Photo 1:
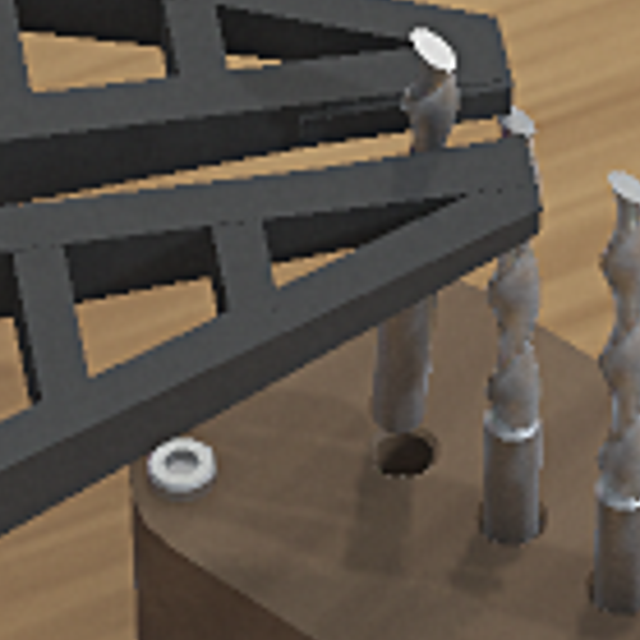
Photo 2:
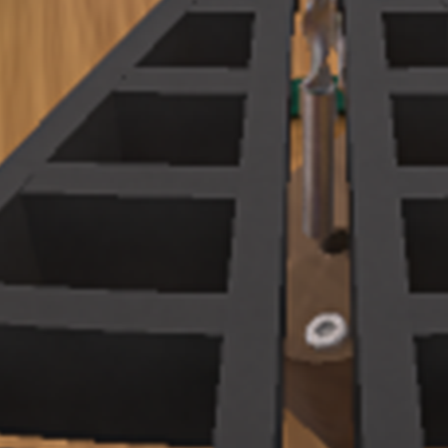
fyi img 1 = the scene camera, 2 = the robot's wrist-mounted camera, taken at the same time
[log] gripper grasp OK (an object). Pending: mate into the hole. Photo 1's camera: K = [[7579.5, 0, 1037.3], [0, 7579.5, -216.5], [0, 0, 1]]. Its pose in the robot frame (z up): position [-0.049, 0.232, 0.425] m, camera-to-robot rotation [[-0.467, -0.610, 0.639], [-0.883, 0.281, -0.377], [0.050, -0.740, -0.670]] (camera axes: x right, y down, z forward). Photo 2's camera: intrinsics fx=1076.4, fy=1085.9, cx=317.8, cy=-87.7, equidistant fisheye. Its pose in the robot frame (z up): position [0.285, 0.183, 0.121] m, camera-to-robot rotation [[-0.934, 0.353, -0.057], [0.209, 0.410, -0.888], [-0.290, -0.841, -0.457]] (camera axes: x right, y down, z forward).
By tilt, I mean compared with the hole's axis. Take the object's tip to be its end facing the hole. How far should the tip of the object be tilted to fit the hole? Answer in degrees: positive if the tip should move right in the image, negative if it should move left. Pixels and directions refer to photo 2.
+16°
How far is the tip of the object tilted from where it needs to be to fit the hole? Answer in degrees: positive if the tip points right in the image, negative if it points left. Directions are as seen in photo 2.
-16°
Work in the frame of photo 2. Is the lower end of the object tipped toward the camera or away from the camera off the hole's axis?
Away
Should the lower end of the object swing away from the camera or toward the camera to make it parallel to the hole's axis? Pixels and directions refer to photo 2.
Toward
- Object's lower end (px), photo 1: [397, 412]
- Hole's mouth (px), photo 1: [403, 450]
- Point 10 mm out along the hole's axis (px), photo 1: [402, 354]
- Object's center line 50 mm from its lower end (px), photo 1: [431, 72]
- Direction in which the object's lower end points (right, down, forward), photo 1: [-0.12, 0.52, 0.85]
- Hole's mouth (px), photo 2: [335, 240]
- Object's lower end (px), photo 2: [318, 230]
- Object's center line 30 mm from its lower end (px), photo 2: [318, 38]
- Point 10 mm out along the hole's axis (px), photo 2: [312, 185]
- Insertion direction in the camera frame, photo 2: [0.29, 0.84, 0.46]
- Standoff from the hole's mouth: 2.4 mm
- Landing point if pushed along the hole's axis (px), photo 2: [323, 243]
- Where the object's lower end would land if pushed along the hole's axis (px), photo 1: [397, 435]
